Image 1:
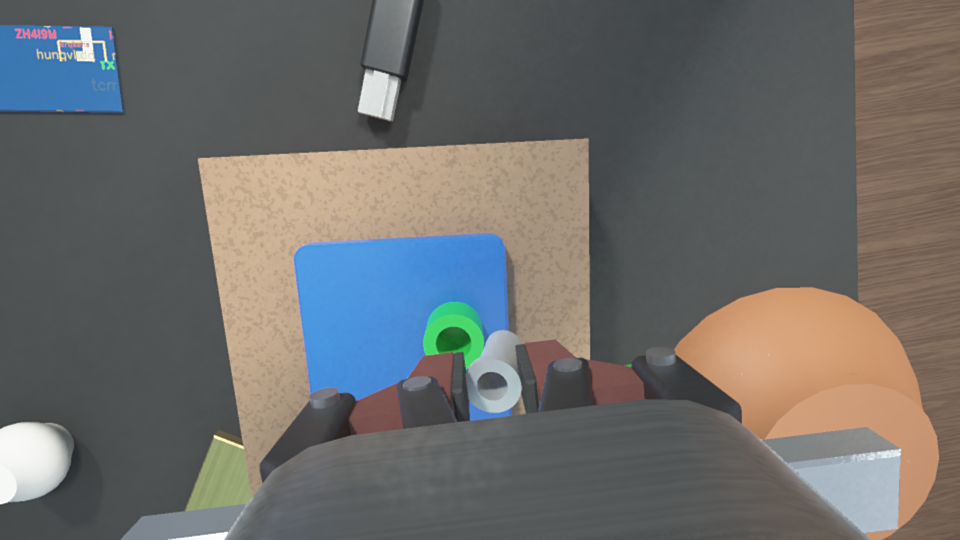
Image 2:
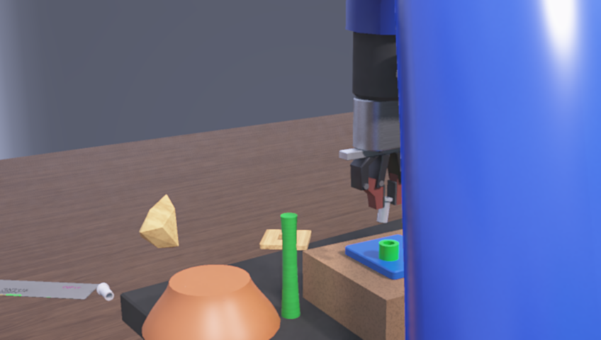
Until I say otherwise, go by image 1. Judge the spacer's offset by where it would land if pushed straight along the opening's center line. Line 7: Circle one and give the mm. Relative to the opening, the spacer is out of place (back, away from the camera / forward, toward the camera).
Forward, toward the camera, 7 mm
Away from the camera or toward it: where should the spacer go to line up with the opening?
Away from it
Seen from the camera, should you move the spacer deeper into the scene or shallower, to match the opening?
Deeper
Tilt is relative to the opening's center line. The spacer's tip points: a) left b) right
b
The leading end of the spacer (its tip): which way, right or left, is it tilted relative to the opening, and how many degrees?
Right, 11°
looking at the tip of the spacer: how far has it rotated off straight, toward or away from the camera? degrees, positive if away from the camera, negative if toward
-2°
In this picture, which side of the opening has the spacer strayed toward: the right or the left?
It has strayed toward the right.
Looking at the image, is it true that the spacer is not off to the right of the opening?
No
